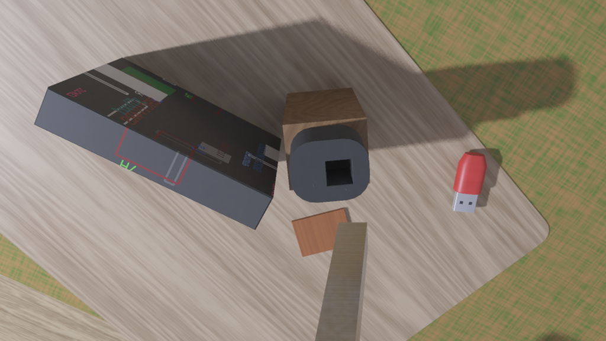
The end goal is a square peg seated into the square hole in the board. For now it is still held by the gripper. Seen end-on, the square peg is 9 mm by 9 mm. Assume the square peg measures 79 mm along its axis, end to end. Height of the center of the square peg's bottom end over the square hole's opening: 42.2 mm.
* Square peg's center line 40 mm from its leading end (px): (342, 311)
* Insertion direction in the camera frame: [0.00, -0.33, 0.94]
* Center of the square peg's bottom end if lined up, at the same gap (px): (348, 216)
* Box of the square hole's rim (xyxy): [325, 159, 353, 186]
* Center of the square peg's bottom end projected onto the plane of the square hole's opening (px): (343, 187)
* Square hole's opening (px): (339, 172)
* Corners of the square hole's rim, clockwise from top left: (325, 161), (351, 159), (353, 183), (327, 186)
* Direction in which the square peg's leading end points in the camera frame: [0.16, -0.40, 0.90]
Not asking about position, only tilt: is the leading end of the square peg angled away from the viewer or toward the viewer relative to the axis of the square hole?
Toward
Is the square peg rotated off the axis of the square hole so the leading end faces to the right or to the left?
Right
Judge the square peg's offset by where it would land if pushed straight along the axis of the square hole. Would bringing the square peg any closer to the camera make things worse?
No
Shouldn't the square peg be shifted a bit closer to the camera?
Yes
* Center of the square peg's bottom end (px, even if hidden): (353, 233)
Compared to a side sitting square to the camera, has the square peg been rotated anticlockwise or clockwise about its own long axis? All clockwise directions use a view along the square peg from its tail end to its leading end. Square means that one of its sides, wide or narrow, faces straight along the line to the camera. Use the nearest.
Anticlockwise
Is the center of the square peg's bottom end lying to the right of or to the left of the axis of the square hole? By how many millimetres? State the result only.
Right, 1 mm
